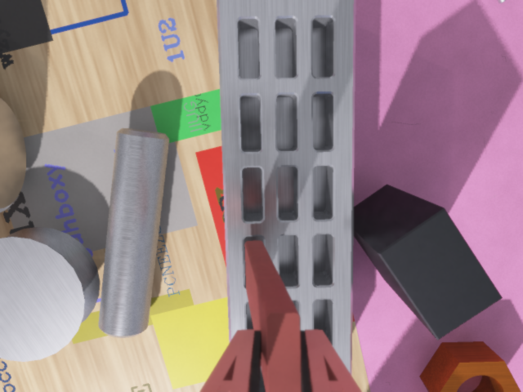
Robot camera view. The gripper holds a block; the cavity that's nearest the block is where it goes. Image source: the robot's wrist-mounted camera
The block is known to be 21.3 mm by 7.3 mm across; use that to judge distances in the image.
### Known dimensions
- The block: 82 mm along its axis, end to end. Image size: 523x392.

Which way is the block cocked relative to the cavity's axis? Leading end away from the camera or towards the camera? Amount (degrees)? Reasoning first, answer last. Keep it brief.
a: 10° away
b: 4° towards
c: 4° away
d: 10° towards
Leading end at (254, 266)
50 mm back along its center line: (267, 309)
If it were straight, that would be at (256, 321)
The difference has a component of 11.5 px towards the camera
At about 3.28 px/mm, that's 11.5 / 3.28 = 3.5 mm
Its back end leans asin(3.5 / 50) = 4° that way, so its leading end points away from the camera
=> c
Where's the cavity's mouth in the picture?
(254, 262)
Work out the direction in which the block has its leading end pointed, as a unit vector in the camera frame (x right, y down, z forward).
[-0.09, -0.08, 0.99]
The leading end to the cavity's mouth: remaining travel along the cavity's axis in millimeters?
5.3 mm
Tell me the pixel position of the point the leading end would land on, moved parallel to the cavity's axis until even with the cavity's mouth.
(254, 262)
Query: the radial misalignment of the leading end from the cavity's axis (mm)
0.0
